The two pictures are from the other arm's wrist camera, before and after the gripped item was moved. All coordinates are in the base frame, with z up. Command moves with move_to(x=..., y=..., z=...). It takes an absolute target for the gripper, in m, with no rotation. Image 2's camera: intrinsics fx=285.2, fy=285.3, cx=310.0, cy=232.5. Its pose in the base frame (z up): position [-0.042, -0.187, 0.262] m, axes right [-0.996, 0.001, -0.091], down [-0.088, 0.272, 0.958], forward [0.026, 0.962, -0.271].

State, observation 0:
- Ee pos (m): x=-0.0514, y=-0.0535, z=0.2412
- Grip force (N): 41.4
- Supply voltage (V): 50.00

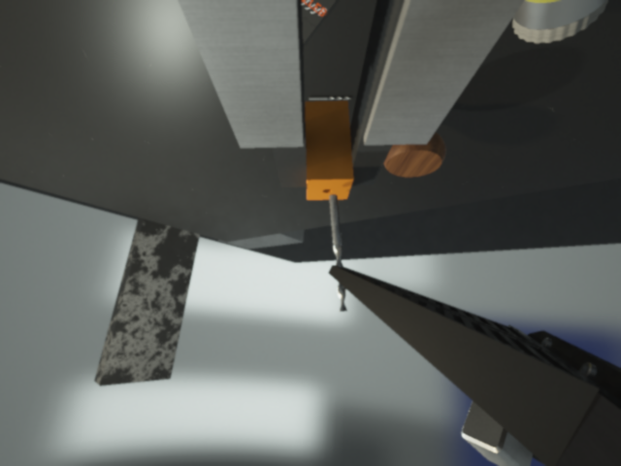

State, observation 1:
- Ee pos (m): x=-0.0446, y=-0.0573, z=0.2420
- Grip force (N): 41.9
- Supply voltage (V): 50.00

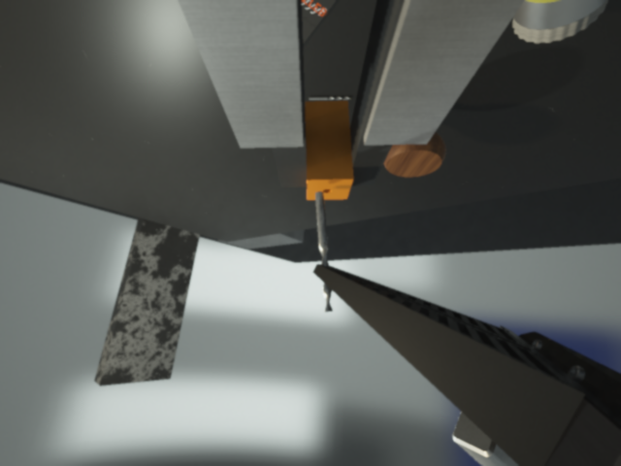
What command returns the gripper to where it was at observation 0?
move_to(x=-0.0514, y=-0.0535, z=0.2412)
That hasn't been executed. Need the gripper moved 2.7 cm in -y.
move_to(x=-0.0446, y=-0.0843, z=0.2420)
